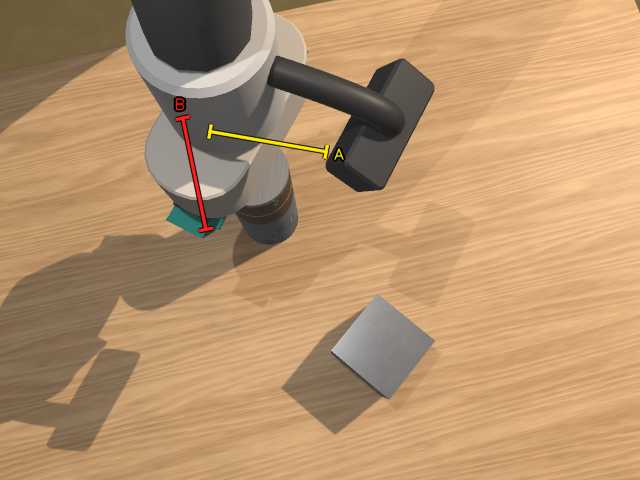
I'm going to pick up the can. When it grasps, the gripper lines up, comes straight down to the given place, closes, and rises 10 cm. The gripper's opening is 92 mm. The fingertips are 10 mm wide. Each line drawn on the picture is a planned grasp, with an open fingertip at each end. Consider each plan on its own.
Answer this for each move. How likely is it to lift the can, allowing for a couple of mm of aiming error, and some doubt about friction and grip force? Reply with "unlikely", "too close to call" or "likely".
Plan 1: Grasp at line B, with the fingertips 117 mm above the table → unlikely
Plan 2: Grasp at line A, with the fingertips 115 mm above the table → unlikely
